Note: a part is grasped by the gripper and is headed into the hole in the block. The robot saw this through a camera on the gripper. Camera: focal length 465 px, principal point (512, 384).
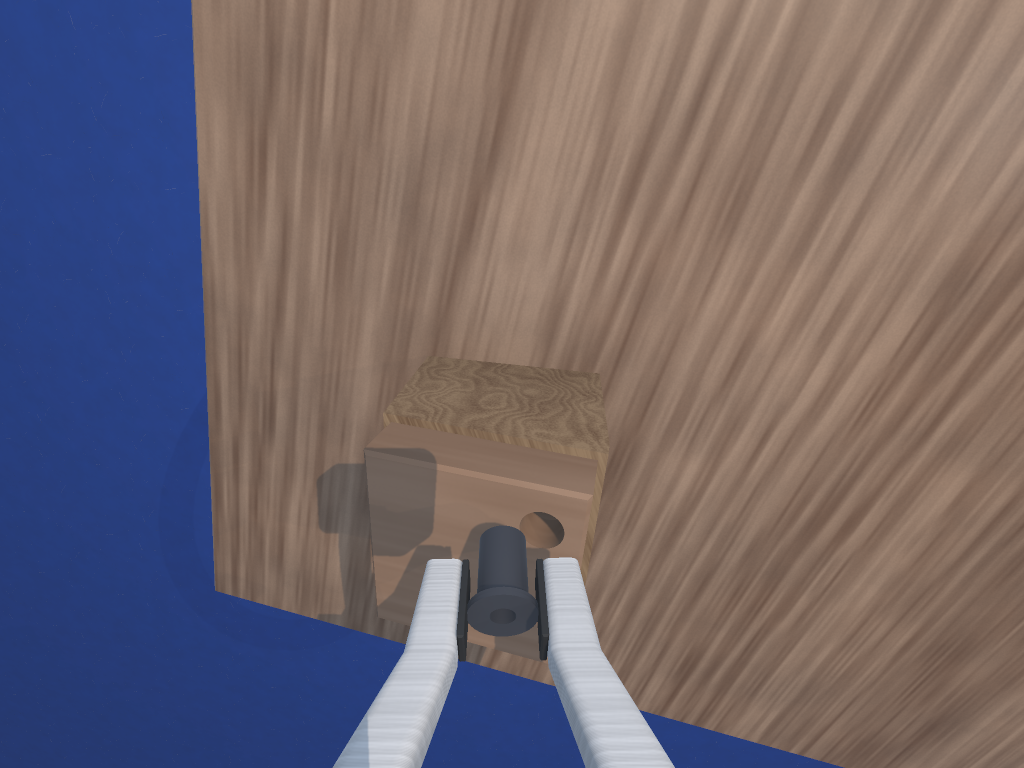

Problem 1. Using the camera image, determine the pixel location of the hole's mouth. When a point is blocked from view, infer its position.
(541, 530)
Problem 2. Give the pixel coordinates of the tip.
(502, 541)
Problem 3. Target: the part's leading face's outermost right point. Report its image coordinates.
(525, 543)
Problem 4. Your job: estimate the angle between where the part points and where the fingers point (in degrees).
0
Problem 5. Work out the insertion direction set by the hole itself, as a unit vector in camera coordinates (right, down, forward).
[0.24, -0.39, 0.89]
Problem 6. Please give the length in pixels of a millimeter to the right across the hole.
3.4
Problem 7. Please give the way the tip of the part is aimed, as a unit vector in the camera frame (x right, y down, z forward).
[-0.02, -0.54, 0.84]
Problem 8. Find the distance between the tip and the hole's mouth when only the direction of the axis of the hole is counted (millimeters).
9.7
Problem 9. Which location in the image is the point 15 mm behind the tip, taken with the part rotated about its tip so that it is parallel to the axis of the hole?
(487, 582)
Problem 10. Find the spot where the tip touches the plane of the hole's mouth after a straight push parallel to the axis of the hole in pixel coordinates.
(511, 518)
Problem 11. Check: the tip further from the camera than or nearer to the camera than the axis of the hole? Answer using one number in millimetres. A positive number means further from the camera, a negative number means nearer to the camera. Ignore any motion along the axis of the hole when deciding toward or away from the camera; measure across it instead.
-0.4
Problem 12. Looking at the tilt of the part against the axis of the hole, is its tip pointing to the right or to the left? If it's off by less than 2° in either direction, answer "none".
Left
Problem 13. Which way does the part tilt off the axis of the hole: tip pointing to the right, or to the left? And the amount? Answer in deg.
16° left
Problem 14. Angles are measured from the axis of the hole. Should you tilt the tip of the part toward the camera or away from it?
away
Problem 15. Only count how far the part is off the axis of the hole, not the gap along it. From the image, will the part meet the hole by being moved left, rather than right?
No
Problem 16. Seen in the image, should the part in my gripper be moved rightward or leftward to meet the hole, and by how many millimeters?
Rightward, 9.6 mm
